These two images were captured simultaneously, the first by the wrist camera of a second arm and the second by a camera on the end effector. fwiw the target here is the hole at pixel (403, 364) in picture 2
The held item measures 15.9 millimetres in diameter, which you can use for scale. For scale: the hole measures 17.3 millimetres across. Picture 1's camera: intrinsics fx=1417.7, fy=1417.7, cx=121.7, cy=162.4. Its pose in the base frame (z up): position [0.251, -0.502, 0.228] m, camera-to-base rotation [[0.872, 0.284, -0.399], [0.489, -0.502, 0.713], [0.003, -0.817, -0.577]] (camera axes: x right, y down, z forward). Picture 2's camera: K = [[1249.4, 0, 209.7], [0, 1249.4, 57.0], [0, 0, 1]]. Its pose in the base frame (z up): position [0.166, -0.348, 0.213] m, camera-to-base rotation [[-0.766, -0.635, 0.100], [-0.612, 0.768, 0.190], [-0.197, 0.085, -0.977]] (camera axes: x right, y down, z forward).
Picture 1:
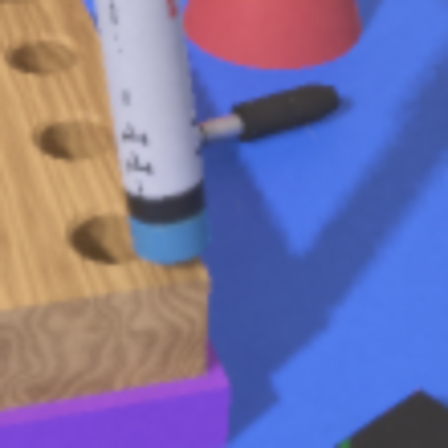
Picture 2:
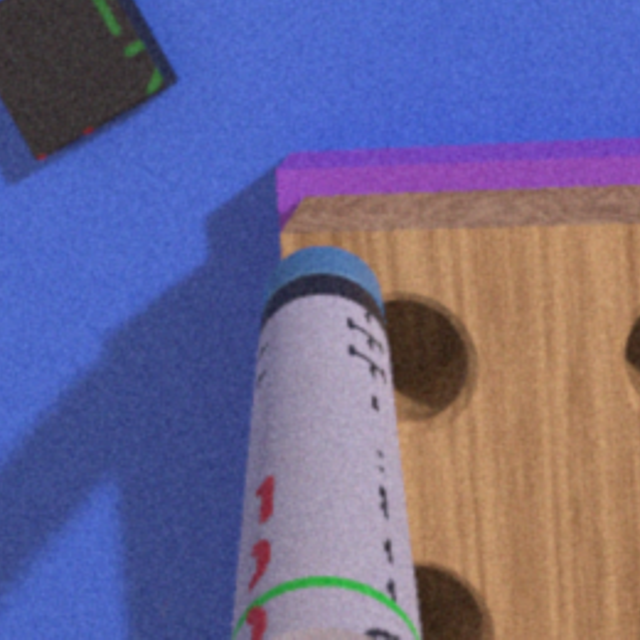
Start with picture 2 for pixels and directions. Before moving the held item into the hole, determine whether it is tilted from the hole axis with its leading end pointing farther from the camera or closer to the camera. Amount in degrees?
closer, 8°

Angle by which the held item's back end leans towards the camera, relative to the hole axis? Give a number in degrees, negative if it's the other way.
-8

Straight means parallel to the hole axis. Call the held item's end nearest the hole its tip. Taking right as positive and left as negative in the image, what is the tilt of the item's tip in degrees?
-9°

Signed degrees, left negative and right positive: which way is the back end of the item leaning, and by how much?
+9°

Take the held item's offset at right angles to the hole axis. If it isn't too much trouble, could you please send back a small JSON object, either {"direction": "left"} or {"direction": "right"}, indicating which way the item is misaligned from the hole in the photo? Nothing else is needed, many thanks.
{"direction": "left"}

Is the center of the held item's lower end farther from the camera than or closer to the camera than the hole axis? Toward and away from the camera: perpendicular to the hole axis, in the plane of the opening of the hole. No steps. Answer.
closer

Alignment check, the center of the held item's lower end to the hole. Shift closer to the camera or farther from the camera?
farther
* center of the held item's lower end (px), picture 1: [172, 246]
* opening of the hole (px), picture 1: [112, 233]
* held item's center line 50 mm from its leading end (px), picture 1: [139, 16]
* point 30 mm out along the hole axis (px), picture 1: [112, 113]
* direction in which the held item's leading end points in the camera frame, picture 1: [0.14, 0.89, 0.44]
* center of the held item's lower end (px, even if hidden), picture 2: [322, 297]
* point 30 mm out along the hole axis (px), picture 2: [390, 451]
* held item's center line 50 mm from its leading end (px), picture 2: [324, 527]
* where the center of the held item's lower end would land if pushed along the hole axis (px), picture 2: [324, 292]
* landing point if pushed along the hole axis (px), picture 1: [172, 256]
